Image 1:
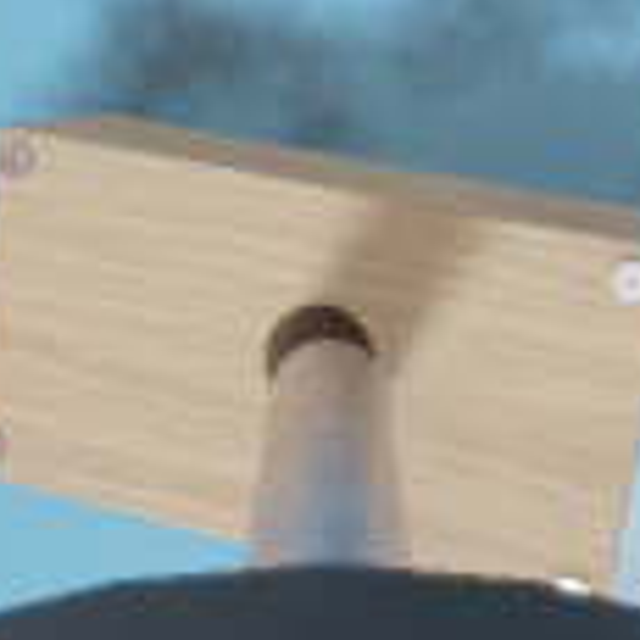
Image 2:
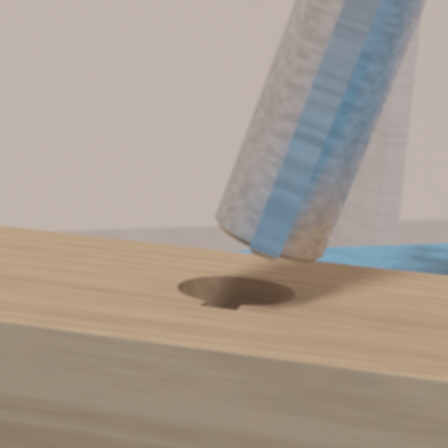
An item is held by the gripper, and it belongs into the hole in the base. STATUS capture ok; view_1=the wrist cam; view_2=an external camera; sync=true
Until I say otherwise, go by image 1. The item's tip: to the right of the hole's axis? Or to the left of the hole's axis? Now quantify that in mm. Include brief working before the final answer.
Tip at (329, 395), hole at (319, 360)
Gap along the axis ≈ 9.3 mm
Pushed straight in, it lands at (345, 382)
Its miss has a component of 26.2 px to the right
Scale that way ≈ 5.96 px/mm
Offset = 26.2 / 5.96 = 4.4 mm
Answer: right, 4.4 mm
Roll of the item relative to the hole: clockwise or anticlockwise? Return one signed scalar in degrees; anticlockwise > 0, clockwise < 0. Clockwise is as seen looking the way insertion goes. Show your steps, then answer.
Across its tip, its midline runs from (277, 395) to (381, 395)
Matched to the hole, that would run from (277, 388) to (380, 402)
So it's rolled about 8° anticlockwise
Answer: 8
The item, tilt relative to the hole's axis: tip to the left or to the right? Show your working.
Tip at (329, 395)
50 mm back along its center line: (328, 509)
If it were straight, that would be at (211, 492)
The difference has a component of 112.1 px to the right
At about 8.0 px/mm, that's 112.1 / 8.0 = 14.0 mm
Its tail end leans asin(14.0 / 50) = 16° that way, so its tip points to the left
Answer: left
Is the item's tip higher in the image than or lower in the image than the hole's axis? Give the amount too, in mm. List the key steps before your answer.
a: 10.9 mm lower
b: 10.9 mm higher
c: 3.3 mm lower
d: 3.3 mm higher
Tip at (329, 395), hole at (319, 360)
Gap along the axis ≈ 9.3 mm
Pushed straight in, it lands at (345, 382)
Its miss has a component of 19.7 px toward the bottom of the picture
Scale that way ≈ 6.05 px/mm
Offset = 19.7 / 6.05 = 3.3 mm
Answer: c
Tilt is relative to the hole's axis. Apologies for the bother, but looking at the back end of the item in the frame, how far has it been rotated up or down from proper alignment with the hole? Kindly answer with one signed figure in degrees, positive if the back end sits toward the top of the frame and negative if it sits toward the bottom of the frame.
-2°
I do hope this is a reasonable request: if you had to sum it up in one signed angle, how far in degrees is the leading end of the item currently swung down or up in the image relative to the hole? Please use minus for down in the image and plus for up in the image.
+2°
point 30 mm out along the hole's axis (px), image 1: (257, 405)
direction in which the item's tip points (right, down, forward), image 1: [-0.01, -0.21, 0.98]
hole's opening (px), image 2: (236, 290)
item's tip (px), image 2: (267, 240)
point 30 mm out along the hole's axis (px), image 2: (250, 103)
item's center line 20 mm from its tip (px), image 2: (313, 120)
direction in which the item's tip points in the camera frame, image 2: [-0.31, 0.89, 0.35]
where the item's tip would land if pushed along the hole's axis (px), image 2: (262, 297)
